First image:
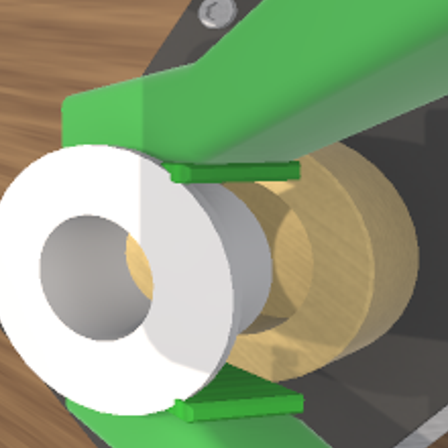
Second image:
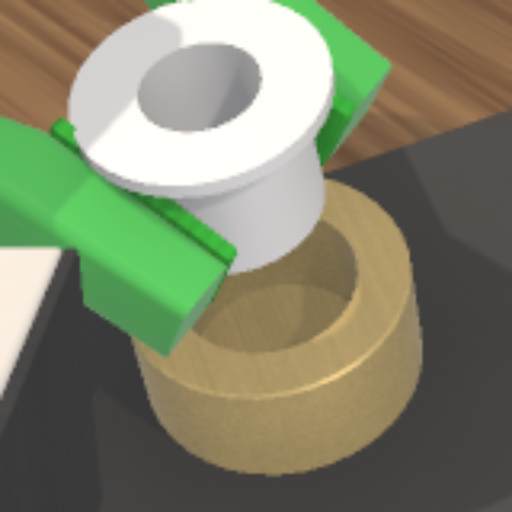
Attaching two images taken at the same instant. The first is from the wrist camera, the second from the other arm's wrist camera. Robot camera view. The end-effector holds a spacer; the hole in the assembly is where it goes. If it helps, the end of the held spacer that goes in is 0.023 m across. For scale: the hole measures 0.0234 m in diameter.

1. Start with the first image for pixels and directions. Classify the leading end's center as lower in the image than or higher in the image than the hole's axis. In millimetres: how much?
higher, 0.8 mm
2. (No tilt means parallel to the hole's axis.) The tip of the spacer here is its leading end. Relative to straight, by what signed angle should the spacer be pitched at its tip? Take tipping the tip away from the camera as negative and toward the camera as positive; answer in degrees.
+2.4°
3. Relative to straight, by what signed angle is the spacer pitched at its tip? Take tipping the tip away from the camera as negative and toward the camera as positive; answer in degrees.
-2.4°
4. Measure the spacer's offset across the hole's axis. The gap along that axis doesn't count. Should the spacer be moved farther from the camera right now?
Yes
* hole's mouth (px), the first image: (223, 253)
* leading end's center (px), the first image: (177, 257)
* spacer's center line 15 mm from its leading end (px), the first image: (115, 272)
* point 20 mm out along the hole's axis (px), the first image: (147, 270)
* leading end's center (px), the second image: (232, 202)
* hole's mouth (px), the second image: (266, 279)
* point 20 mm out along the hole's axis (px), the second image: (242, 174)
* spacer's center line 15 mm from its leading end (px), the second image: (207, 116)
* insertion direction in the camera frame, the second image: [0.13, 0.68, 0.72]
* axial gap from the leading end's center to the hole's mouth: 15.3 mm
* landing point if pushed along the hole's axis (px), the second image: (250, 282)
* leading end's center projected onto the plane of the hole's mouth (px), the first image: (233, 245)
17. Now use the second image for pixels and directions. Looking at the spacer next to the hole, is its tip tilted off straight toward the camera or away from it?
Its tip is tilted off toward the camera.
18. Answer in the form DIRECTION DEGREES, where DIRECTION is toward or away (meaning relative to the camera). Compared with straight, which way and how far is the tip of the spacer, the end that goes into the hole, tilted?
toward 1.6
